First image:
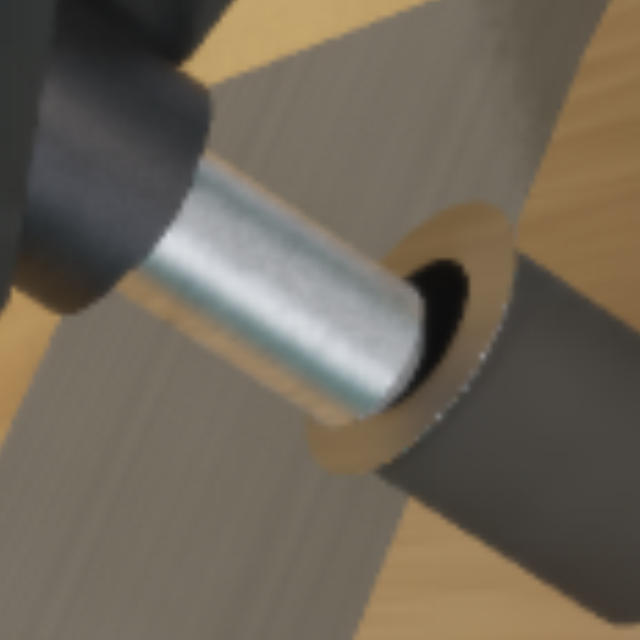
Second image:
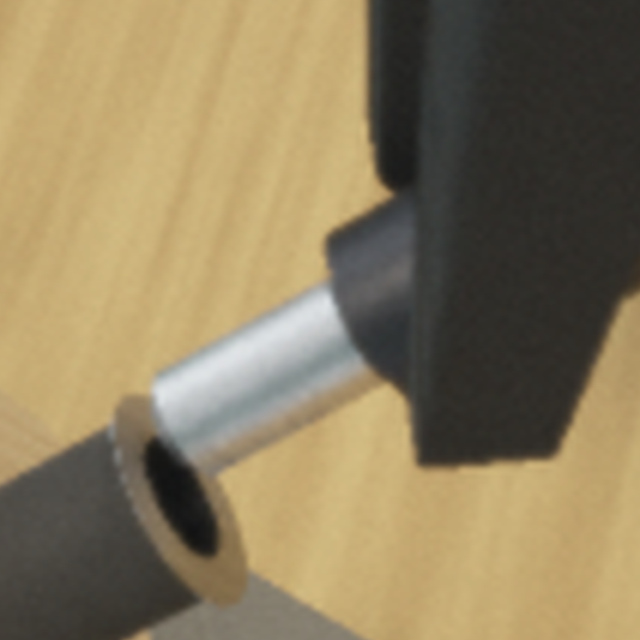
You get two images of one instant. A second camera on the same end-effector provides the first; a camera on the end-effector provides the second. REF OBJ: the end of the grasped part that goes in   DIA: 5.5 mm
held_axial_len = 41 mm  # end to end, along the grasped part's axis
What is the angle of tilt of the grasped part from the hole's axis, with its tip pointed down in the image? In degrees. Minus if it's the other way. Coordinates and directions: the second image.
0
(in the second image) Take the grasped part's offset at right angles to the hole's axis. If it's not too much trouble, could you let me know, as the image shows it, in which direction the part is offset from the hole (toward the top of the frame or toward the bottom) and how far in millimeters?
Toward the top of the frame, 3 mm
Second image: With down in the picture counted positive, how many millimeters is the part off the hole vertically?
-3 mm
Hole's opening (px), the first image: (408, 336)
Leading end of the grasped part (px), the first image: (386, 367)
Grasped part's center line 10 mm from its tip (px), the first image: (150, 212)
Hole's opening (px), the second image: (181, 498)
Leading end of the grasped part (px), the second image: (173, 430)
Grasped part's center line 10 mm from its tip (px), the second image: (358, 329)
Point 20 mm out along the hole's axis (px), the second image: (559, 295)
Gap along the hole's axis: 1 mm
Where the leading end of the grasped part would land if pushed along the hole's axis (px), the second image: (149, 443)
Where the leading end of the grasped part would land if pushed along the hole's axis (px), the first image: (417, 387)
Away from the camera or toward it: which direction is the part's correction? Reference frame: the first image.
Away from the camera.
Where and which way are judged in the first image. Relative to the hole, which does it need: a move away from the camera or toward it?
away
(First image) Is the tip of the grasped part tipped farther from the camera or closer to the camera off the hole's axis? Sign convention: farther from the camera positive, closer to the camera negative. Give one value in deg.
0
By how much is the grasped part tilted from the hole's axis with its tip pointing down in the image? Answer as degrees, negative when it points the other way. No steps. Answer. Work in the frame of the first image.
0
